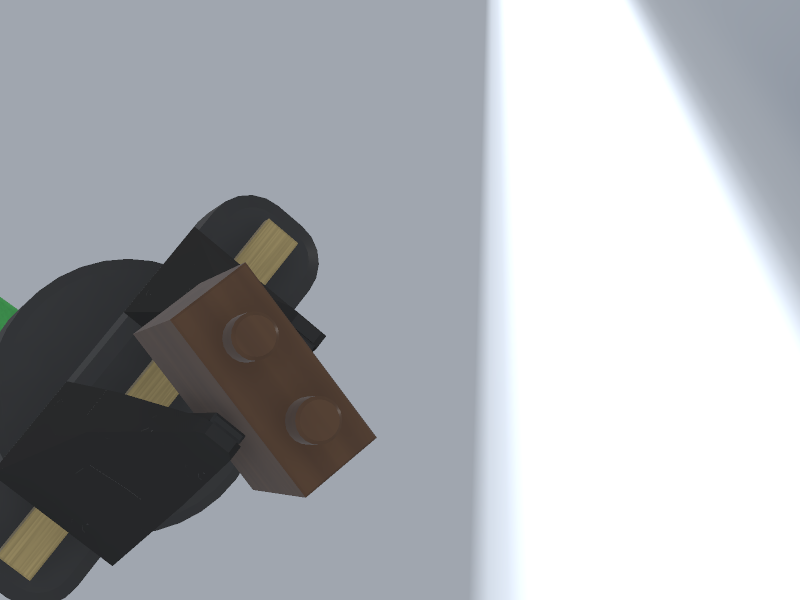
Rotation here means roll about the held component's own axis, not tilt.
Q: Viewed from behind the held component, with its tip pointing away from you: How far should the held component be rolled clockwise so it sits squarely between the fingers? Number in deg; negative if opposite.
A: 14

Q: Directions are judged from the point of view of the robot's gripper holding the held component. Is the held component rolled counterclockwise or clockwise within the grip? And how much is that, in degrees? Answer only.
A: counterclockwise, 14 degrees

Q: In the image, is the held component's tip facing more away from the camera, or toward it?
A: toward

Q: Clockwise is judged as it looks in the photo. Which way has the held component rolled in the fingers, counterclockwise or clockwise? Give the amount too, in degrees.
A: clockwise, 14 degrees

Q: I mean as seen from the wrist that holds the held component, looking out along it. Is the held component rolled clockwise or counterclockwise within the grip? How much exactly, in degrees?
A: counterclockwise, 14 degrees
